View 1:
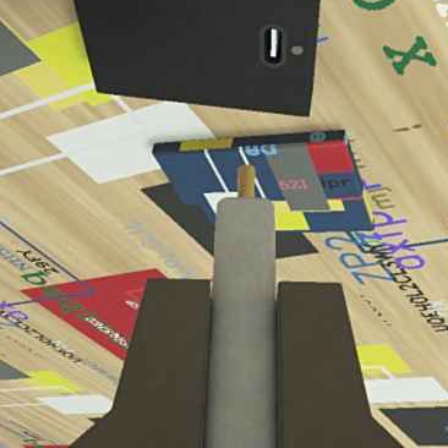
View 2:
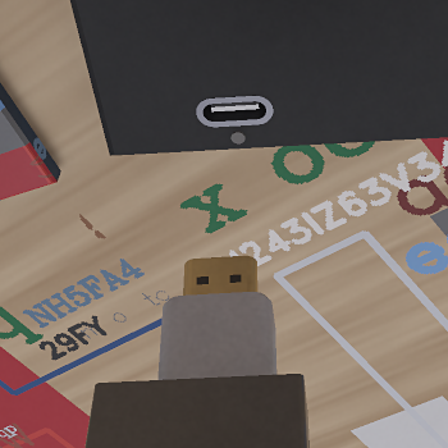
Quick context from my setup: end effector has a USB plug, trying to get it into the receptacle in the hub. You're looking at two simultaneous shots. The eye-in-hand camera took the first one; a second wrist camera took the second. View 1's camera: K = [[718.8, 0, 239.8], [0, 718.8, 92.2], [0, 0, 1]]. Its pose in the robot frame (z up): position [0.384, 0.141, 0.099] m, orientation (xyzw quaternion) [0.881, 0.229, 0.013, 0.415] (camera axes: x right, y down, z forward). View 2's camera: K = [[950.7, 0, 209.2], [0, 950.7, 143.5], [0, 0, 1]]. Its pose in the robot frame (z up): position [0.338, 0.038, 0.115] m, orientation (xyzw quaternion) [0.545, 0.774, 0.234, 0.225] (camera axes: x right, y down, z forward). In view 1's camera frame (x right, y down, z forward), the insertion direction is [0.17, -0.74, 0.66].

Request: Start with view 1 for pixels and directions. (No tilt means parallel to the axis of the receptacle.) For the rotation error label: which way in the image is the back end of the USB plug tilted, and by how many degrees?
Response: Right, 8°
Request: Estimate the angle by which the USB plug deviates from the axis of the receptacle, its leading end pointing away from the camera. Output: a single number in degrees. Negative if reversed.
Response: +4
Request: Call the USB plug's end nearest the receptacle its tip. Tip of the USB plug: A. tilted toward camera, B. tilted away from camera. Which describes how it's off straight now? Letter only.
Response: B
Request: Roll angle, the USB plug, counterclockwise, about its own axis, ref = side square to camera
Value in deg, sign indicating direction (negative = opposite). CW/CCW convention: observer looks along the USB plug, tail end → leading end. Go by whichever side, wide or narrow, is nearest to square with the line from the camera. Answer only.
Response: 0
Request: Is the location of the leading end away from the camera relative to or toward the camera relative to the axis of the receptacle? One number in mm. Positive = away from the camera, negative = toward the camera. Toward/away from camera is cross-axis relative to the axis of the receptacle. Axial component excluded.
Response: -1
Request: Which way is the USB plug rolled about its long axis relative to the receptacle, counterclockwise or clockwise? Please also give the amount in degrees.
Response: clockwise, 1°
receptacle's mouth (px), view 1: (273, 46)
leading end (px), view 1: (246, 180)
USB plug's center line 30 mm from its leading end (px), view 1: (242, 379)
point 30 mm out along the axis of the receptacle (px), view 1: (245, 185)
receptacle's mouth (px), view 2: (234, 111)
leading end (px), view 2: (220, 262)
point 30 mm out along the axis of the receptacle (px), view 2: (215, 264)
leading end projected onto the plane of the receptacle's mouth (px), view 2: (238, 111)
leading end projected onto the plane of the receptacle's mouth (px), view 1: (273, 44)
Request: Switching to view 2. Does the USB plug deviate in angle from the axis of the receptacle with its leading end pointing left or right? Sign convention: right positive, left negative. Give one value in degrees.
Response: -5
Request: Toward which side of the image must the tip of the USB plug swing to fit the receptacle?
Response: Right
